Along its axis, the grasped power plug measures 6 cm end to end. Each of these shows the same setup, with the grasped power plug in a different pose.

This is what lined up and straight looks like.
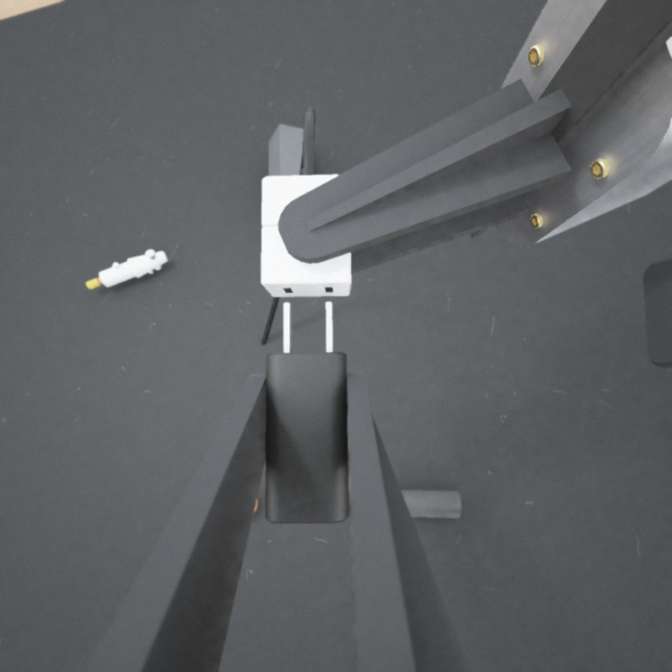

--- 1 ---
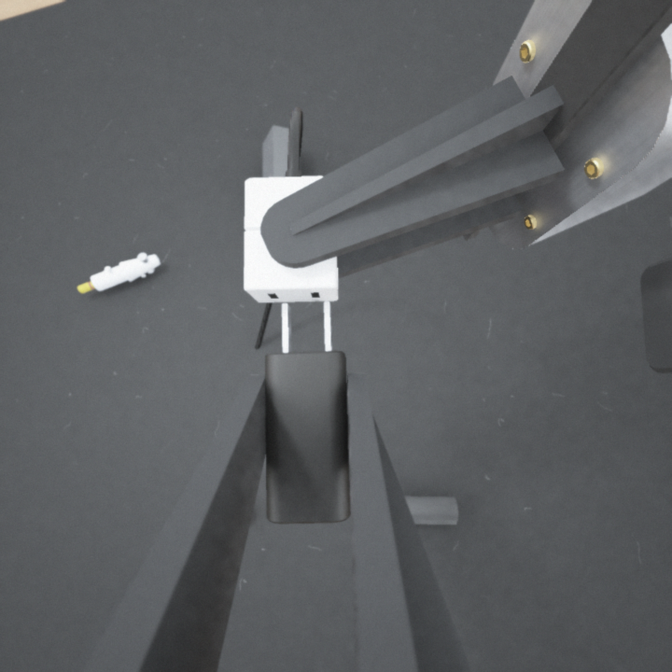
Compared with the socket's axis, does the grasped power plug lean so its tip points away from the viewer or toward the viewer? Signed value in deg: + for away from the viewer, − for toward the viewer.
1
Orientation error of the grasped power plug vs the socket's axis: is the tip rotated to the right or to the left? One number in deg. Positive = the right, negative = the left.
-1
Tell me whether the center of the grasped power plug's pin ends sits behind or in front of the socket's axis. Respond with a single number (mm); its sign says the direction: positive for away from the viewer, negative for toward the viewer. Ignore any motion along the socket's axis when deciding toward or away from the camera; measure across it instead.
3.8
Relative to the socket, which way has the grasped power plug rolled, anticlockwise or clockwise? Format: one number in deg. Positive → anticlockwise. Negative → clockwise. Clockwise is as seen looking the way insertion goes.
2
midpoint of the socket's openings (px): [294, 295]
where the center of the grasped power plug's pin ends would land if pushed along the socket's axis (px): [306, 298]
